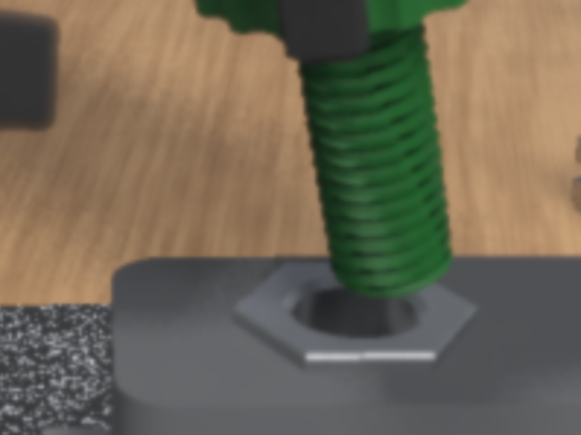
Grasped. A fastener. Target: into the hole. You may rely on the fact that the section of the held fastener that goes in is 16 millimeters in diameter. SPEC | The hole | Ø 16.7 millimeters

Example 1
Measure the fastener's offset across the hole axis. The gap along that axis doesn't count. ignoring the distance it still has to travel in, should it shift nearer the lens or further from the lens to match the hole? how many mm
further from the lens, 7.2 mm

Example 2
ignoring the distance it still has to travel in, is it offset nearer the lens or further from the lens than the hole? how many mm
nearer the lens, 7.2 mm

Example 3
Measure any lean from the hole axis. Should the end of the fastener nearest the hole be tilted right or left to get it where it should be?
left

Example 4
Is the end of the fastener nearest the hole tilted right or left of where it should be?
right

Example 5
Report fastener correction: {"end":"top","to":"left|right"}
{"end":"top","to":"right"}

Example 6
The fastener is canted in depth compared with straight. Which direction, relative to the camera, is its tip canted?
Away from the camera

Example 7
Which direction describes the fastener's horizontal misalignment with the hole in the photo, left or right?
Right

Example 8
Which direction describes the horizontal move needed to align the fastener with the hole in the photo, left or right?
Left

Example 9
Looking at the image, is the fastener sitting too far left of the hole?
No
